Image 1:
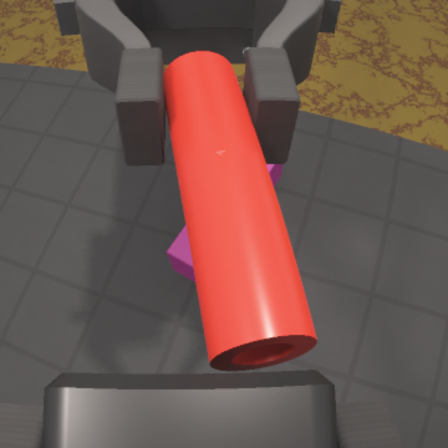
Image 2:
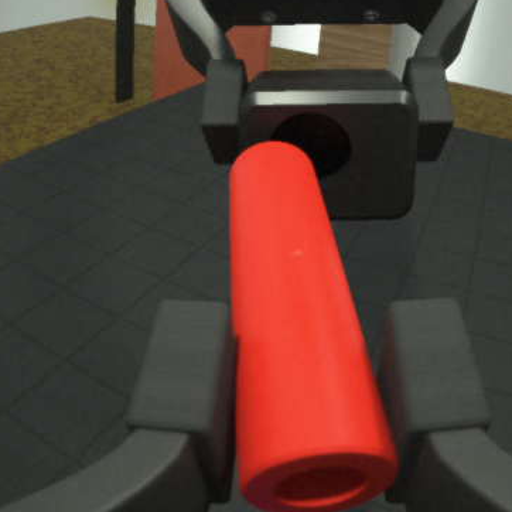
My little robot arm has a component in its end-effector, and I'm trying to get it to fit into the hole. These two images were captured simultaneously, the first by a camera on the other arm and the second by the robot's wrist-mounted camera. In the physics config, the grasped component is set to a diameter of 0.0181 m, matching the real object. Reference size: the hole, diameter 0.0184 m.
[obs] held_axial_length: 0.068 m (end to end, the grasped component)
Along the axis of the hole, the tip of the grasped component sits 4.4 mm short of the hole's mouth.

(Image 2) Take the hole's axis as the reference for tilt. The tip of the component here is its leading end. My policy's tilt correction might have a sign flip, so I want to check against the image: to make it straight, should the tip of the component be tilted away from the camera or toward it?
The tip should be tilted away from the camera.
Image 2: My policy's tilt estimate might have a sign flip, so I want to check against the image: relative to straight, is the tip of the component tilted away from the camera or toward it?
The tip is tilted toward the camera.
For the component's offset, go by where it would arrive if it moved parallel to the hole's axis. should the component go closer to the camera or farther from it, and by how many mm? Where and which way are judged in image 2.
closer to the camera, 5.1 mm
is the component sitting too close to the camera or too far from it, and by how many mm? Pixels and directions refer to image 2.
too far from the camera, 5.1 mm
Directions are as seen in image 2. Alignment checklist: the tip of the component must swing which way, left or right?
right
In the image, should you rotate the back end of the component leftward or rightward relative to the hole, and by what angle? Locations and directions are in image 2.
Leftward, 8°
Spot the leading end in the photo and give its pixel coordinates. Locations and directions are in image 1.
(263, 354)
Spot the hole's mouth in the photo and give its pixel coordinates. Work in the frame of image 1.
(217, 380)
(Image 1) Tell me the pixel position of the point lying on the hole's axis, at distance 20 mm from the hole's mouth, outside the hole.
(214, 257)
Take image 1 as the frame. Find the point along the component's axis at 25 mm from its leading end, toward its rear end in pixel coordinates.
(235, 226)
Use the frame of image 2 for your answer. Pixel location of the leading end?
(272, 180)
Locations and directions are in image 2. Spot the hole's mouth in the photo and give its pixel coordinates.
(309, 153)
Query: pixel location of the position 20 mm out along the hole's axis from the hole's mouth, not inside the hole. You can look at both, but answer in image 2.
(309, 190)
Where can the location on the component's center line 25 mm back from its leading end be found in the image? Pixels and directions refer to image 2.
(283, 254)
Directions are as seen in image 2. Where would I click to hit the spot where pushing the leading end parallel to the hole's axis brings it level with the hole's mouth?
(273, 172)
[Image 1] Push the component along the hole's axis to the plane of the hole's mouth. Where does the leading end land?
(264, 381)
